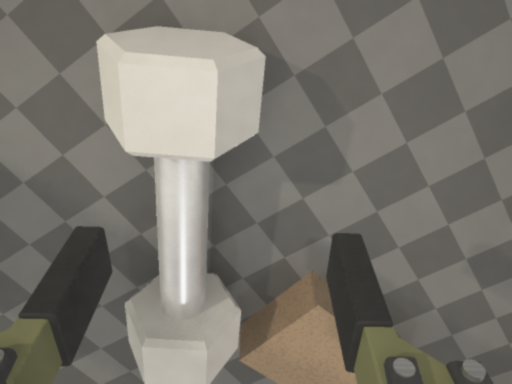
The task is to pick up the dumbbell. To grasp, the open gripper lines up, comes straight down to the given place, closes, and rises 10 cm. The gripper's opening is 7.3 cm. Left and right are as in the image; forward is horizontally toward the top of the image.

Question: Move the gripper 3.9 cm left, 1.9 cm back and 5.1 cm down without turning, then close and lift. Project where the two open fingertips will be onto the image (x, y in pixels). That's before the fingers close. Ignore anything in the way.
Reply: (66, 212) and (225, 216)

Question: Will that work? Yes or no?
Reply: No
